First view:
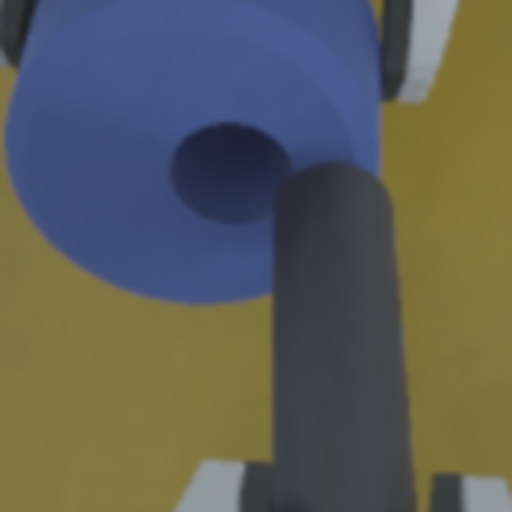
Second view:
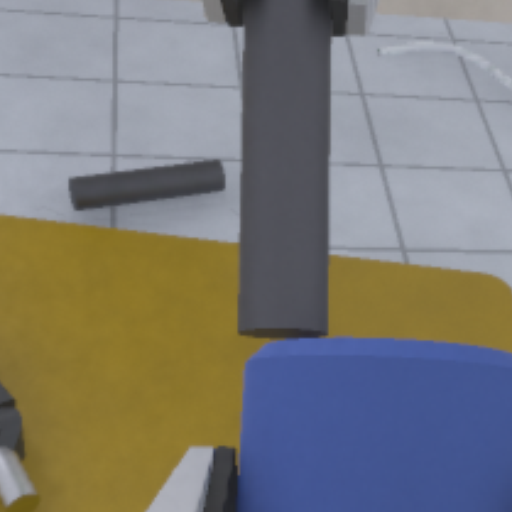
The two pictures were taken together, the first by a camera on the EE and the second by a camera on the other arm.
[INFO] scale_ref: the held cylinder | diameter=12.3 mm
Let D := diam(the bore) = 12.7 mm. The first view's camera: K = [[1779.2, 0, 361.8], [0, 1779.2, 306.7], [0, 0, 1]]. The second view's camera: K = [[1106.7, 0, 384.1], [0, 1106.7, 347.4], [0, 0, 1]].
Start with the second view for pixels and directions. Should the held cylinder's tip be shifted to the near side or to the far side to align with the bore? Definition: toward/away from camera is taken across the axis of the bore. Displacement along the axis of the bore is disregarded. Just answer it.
near side

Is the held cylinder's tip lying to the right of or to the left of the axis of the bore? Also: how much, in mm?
left, 10.4 mm

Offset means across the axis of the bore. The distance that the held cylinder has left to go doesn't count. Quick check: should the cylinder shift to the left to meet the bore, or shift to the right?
It should shift to the right.
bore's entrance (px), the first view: (232,174)
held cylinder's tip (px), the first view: (333,211)
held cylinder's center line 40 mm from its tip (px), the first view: (343,491)
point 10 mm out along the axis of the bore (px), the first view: (225,233)
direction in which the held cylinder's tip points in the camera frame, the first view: [-0.03, -0.63, 0.77]
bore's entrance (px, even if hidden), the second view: (359,351)
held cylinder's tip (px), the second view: (282,333)
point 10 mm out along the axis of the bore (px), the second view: (362,278)
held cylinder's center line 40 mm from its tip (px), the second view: (287,50)
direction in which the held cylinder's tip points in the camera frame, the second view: [-0.01, 0.99, -0.11]
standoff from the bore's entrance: 2.2 mm
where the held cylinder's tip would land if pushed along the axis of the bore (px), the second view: (282,350)
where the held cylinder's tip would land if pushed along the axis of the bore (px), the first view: (333,198)
